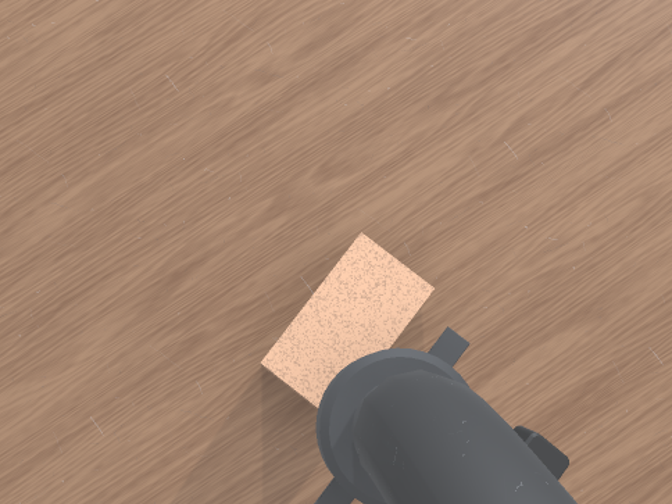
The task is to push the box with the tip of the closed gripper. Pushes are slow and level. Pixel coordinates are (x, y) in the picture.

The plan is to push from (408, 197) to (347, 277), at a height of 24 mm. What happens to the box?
It slides, and turns counterclockwise by about 15° (seen from above).
